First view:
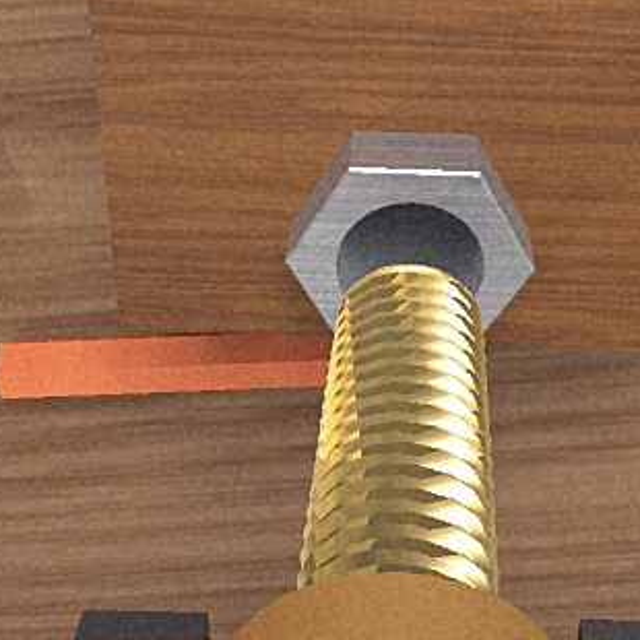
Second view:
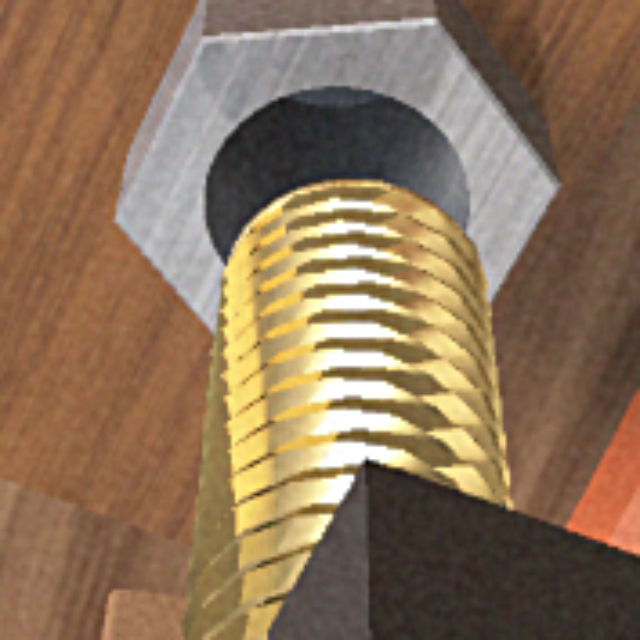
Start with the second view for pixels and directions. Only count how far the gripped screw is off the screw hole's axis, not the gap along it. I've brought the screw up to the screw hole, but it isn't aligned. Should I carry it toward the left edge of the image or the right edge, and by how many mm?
The left edge, 1.2 mm

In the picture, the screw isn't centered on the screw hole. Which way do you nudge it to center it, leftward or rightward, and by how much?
Leftward, 1.2 mm
